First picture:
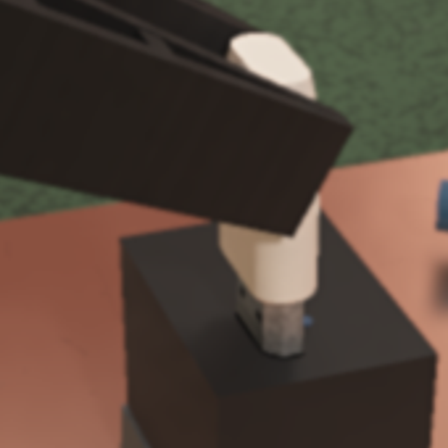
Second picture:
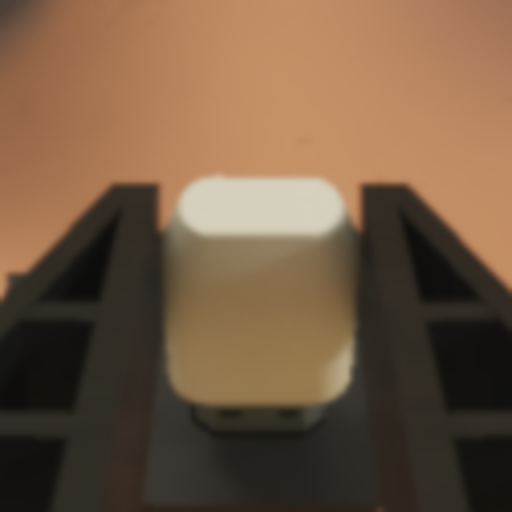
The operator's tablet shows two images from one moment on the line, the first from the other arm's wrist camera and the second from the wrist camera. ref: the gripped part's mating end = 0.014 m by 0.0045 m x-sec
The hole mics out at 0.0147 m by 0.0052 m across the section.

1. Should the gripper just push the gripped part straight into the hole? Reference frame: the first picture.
Yes. It's lined up and straight, so guide it straight in.
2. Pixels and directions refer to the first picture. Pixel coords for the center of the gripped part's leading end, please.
(266, 329)
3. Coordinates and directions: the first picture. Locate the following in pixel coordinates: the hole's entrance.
(265, 330)
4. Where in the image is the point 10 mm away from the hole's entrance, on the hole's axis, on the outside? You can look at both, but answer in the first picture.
(266, 263)
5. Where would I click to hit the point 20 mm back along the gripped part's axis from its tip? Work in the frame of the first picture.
(268, 191)
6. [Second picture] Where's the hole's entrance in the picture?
(258, 415)
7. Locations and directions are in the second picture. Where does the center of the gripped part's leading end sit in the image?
(259, 414)
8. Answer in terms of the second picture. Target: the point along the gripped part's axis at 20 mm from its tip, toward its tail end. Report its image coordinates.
(260, 314)
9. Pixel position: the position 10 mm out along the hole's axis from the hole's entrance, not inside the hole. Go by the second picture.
(258, 368)
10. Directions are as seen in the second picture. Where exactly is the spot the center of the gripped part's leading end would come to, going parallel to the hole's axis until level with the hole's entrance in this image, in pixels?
(259, 415)
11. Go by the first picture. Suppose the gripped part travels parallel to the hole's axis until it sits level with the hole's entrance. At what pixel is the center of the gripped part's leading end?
(266, 330)
